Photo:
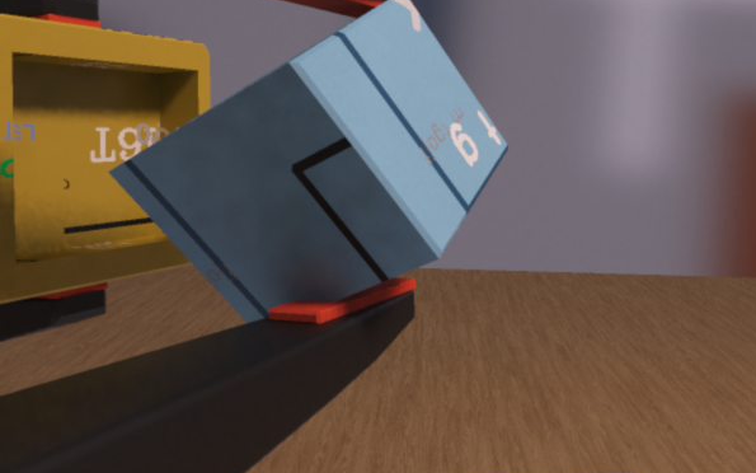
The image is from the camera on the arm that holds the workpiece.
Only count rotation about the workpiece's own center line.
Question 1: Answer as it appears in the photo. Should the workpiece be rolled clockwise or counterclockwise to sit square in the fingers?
clockwise
